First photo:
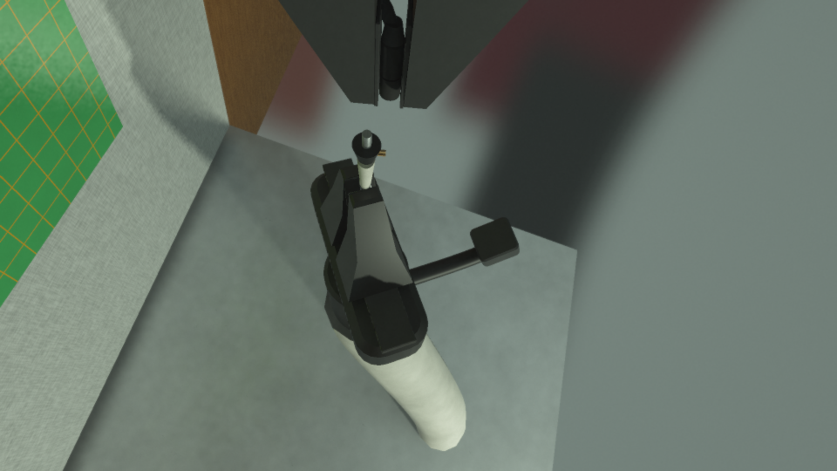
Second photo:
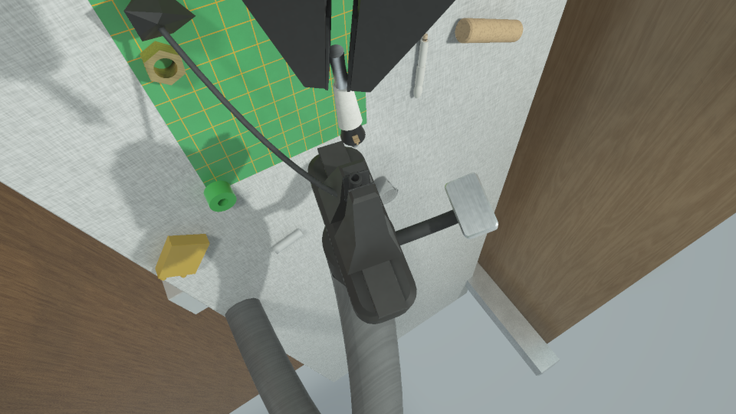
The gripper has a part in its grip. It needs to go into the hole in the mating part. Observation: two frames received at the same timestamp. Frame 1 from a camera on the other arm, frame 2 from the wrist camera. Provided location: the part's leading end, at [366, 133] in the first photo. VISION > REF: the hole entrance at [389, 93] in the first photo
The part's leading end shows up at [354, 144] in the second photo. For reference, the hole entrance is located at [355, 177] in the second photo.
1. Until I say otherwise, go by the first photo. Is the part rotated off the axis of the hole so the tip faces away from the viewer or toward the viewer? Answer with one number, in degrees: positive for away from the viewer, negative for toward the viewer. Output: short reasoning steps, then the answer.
Tip at [366, 133]
50 mm back along its center line: [365, 186]
If it were straight, that would be at [367, 194]
The difference has a component of 8.3 px away from the viewer
At about 1.81 px/mm, that's 8.3 / 1.81 = 4.6 mm
Its rear end leans asin(4.6 / 50) = 5° that way, so its tip points toward the viewer
Answer: -5
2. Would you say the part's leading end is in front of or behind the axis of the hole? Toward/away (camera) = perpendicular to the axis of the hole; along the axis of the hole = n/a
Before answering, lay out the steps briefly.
The first photo: tip at [366, 133], hole at [389, 93]
The second photo: tip at [354, 144], hole at [355, 177]
Let g be the gap along the axis, d the offset away from the first photo's camera, and s the offset to the right in the first photo
s ≈ -7.8 mm
In the first photo it looks 15.5 mm out along the axis: 0.65 g - 0.76 d - 0.03 s = 15.5
In the second photo it looks 0.4 mm across the axis (right is positive): -0.96 d + 0.27 s = 0.4
Solving: g = 20.4 mm, d = -2.6 mm
Answer: In front
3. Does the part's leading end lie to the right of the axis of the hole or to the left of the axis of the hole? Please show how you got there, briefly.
Tip at [366, 133], hole at [389, 93]
Gap along the axis ≈ 20.7 mm
Pushed straight in, it lands at [366, 98]
Its miss has a component of 22.7 px to the left
Scale that way ≈ 2.93 px/mm
Offset = 22.7 / 2.93 = 7.7 mm
Answer: Left
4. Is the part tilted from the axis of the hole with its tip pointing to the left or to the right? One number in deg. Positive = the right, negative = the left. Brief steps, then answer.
Tip at [366, 133]
50 mm back along its center line: [365, 186]
If it were straight, that would be at [367, 194]
The difference has a component of 2.3 px to the left
At about 2.06 px/mm, that's 2.3 / 2.06 = 1.1 mm
Its rear end leans asin(1.1 / 50) = 1° that way, so its tip points to the right
Answer: 1
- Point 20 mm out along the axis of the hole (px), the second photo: [354, 159]
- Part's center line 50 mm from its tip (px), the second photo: [340, 75]
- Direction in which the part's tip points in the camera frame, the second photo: [0.08, 0.36, 0.93]
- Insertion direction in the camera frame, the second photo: [-0.02, 0.37, 0.93]
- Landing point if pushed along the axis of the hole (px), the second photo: [355, 164]
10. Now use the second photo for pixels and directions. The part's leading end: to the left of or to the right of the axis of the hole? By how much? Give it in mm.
Right, 0.4 mm
